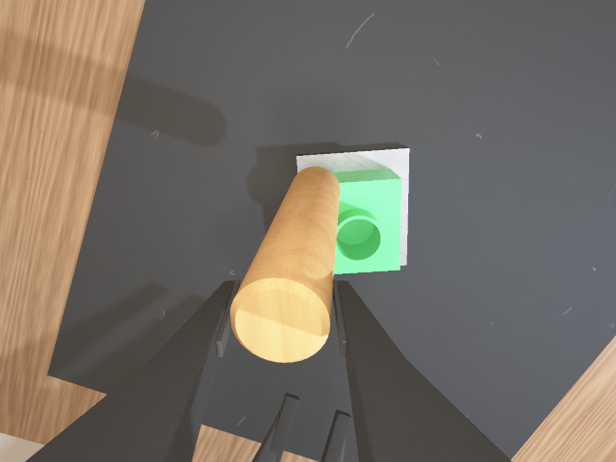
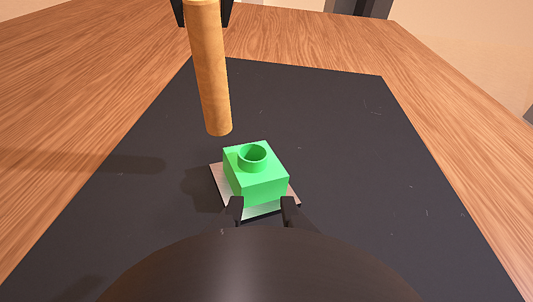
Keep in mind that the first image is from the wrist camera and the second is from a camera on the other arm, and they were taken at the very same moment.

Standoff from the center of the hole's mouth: 8.0 mm
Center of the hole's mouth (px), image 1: [358, 239]
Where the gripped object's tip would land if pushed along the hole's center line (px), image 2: [219, 135]
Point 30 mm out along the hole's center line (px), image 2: [255, 126]
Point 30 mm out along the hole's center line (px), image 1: [366, 262]
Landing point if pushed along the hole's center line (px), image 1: [315, 185]
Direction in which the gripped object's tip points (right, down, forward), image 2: [0.00, 0.73, 0.69]
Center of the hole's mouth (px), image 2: [253, 152]
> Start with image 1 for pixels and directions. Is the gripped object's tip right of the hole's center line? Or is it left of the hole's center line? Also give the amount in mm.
15.2 mm left
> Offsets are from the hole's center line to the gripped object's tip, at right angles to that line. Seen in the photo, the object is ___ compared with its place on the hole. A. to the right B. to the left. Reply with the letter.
B
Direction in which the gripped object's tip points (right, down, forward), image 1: [0.11, -0.37, 0.92]
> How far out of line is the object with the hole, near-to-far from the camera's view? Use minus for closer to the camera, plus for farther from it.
-38.6 mm
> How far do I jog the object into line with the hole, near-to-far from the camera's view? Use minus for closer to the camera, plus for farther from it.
+38.6 mm
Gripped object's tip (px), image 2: [219, 129]
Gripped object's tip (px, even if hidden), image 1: [315, 189]
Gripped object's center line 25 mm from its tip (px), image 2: [216, 108]
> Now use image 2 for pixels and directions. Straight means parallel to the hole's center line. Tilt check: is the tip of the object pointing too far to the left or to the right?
right
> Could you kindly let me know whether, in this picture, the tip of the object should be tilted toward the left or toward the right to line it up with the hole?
The tip should be tilted toward the left.
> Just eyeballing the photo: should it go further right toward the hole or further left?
It should go further right.
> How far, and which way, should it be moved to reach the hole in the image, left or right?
33.4 mm right
